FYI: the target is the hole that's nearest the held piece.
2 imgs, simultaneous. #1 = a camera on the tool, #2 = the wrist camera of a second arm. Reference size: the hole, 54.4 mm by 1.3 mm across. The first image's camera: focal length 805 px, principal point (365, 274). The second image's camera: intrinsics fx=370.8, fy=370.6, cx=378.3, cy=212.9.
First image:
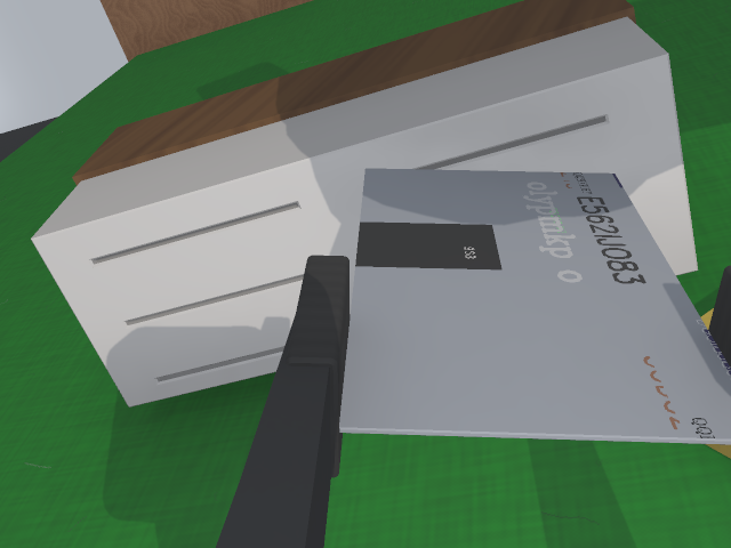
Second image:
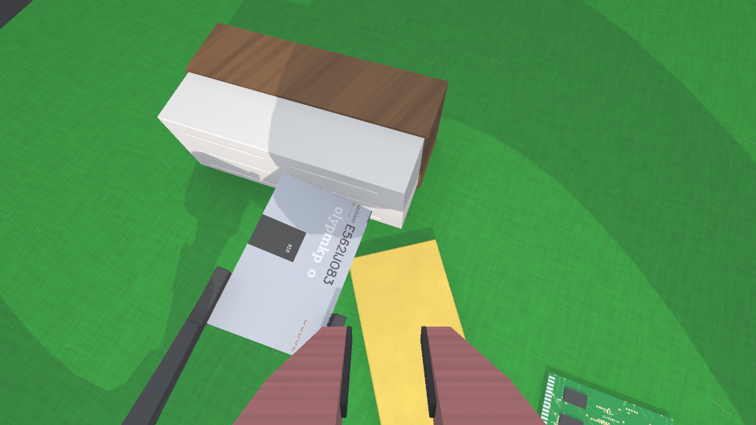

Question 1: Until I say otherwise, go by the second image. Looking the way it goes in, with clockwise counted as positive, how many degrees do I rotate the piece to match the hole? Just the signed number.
-18

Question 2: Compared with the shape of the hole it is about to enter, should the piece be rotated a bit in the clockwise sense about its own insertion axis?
No

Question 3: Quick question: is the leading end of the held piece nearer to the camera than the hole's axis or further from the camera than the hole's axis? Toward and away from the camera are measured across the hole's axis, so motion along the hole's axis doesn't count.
further

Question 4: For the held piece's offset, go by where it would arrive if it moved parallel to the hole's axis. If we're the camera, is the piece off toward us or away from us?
away from us

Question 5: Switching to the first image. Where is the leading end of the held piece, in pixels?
(489, 172)

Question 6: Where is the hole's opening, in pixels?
(484, 153)

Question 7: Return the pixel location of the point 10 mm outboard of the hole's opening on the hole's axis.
(488, 170)

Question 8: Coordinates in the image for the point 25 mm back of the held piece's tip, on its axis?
(501, 222)

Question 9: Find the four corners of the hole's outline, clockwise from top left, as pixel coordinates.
(372, 182), (600, 118), (601, 123), (374, 186)

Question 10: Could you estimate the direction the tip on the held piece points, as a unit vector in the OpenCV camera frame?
[0.04, -0.50, 0.87]

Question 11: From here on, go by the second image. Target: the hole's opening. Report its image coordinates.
(333, 179)

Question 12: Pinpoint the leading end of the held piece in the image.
(328, 192)

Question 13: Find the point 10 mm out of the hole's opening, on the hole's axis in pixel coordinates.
(326, 194)

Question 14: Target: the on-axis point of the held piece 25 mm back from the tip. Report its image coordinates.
(311, 231)

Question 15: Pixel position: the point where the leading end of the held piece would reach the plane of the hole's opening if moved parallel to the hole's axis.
(333, 180)

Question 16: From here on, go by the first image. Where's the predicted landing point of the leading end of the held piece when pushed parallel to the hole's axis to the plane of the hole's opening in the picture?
(486, 159)
